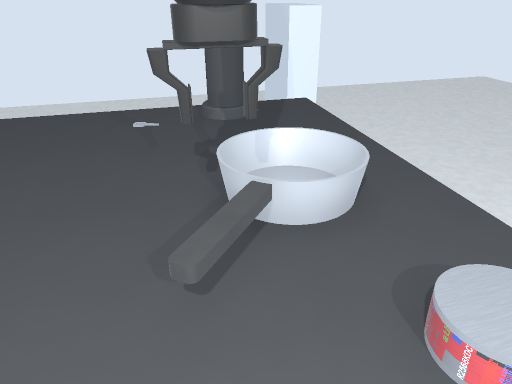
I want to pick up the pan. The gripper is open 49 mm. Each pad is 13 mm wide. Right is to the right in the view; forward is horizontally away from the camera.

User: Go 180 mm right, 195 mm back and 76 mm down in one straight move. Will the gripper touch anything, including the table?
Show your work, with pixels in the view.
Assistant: Path of the gripper's tip: [219, 119] to [508, 340]
Height above the table: 98 mm to 22 mm
After 229 mm, a finger hits the can at [464, 274].
Answer: Yes
